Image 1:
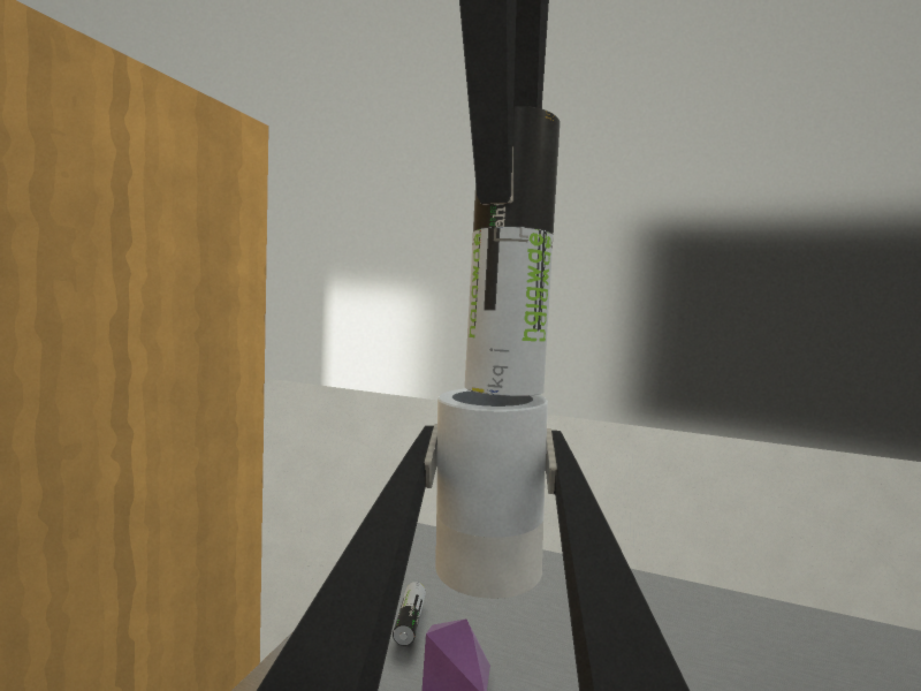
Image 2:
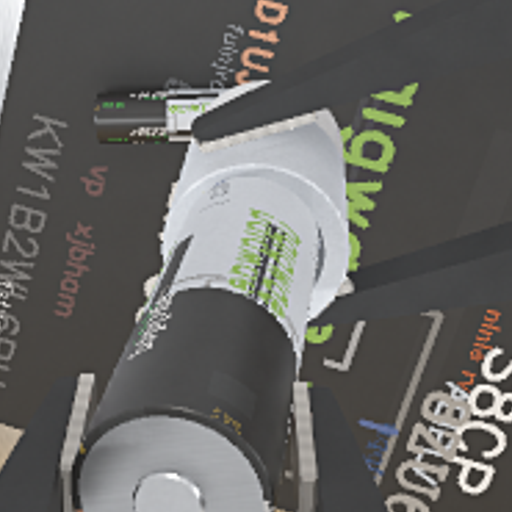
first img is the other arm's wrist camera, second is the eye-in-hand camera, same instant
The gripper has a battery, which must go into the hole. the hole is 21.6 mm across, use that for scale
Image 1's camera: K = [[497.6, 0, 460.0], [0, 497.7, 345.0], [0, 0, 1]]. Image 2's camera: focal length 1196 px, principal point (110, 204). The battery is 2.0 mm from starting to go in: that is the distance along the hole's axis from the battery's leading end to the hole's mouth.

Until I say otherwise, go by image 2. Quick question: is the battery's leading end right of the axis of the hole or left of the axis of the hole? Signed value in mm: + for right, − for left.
-0.9

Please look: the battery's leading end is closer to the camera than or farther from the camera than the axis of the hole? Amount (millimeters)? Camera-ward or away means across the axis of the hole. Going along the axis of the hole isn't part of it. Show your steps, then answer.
Image 2: tip at (250, 240), hole at (254, 252)
Image 1: tip at (503, 390), hole at (492, 397)
Let g be the gap along the axis, d the offset away from image 2's camera, and s the offset to the right in image 2
s ≈ -0.9 mm
In image 2 it looks -1.8 mm out along the axis: 0.4 g + 0.91 d + 0.01 s = -1.8
In image 1 it looks 1.9 mm out along the axis: 0.98 g + 0.07 d - 0.19 s = 1.9
Solving: g = 2.0 mm, d = -2.8 mm
Answer: closer, 2.8 mm

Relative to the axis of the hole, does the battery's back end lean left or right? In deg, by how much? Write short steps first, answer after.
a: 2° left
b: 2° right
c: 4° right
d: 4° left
Tip at (250, 240)
50 mm back along its center line: (200, 400)
If it were straight, that would be at (228, 409)
The difference has a component of 28.9 px left
At about 8.7 px/mm, that's 28.9 / 8.7 = 3.3 mm
Its back end leans asin(3.3 / 50) = 4° that way, so its tip points right
Answer: d

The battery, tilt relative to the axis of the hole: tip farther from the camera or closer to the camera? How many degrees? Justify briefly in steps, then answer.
If it were straight, the battery would be seen about 23° from end-on
It's seen about 23° from end-on
Its back end leans 23 - 23 = 0°
Answer: 0°

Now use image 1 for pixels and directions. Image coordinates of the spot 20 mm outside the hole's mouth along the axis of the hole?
(494, 322)

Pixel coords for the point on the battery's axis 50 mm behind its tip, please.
(514, 200)

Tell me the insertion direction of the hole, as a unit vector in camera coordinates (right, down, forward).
[-0.02, 1.00, 0.10]

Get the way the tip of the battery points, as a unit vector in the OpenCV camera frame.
[-0.05, 1.00, 0.04]

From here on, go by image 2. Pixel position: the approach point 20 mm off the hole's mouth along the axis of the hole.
(248, 309)

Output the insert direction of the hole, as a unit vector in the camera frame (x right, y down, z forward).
[0.16, -0.36, 0.92]

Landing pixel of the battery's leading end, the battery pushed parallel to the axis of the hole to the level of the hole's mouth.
(251, 235)

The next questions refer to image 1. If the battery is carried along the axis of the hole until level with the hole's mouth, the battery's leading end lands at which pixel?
(503, 397)
